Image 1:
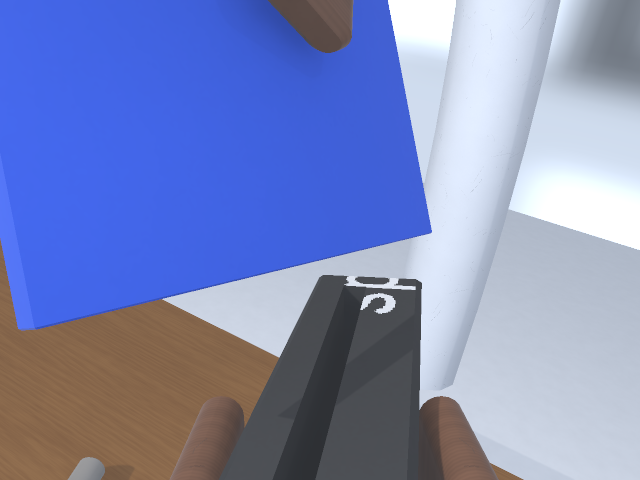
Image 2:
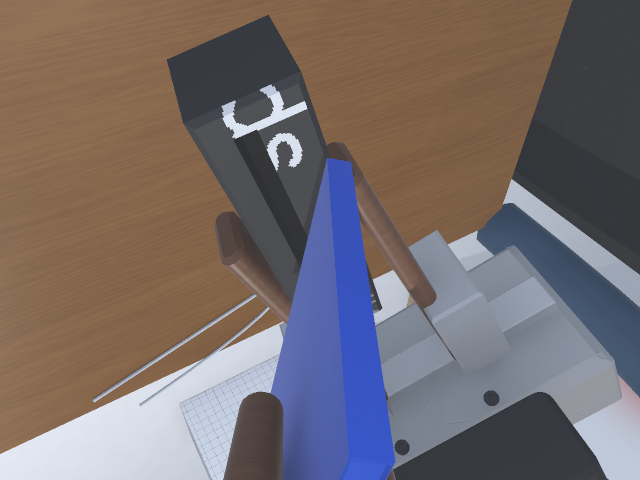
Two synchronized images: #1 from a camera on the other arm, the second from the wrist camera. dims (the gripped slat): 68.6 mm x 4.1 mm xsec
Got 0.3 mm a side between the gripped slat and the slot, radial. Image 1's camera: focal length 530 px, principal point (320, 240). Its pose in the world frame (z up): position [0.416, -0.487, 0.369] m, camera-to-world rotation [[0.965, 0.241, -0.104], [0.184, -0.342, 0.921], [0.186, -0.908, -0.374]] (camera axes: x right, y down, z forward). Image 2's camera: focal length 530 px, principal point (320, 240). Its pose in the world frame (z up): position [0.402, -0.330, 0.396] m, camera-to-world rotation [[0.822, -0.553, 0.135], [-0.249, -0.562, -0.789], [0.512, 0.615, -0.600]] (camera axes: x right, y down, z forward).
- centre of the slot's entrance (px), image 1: (324, 382)
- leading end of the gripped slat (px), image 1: (293, 265)
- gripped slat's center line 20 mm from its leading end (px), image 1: (266, 122)
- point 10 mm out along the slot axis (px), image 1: (323, 318)
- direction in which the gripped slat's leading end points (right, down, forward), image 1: [0.19, 0.98, 0.01]
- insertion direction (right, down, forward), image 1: [0.03, 0.95, 0.31]
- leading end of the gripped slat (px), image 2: (301, 306)
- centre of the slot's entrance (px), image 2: (300, 246)
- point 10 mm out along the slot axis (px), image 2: (313, 279)
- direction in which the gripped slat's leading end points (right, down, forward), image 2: [-0.02, -0.59, 0.80]
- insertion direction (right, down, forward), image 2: [-0.31, -0.70, 0.64]
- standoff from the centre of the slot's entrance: 16.6 mm
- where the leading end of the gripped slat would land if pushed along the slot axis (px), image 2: (280, 248)
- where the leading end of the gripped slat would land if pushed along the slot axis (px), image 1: (298, 371)
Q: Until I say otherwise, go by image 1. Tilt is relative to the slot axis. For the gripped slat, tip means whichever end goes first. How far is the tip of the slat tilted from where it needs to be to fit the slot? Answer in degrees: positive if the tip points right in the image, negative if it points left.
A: +9°
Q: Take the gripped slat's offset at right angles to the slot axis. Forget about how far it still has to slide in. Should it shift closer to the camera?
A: Yes
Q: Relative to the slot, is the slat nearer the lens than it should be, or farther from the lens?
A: Farther
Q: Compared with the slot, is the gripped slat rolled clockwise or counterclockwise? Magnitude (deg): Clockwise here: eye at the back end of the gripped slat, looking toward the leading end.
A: 29° clockwise
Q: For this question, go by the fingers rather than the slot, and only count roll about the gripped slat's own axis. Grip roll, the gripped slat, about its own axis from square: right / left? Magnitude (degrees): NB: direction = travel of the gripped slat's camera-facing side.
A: 10° left
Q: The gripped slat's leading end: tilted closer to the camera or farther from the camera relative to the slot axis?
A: closer
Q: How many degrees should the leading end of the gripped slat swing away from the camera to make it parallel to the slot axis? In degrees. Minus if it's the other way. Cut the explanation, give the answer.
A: 18
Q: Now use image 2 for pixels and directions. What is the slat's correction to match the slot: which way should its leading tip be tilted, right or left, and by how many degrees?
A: Left, 14 degrees
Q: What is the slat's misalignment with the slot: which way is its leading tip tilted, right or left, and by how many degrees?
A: Right, 14 degrees
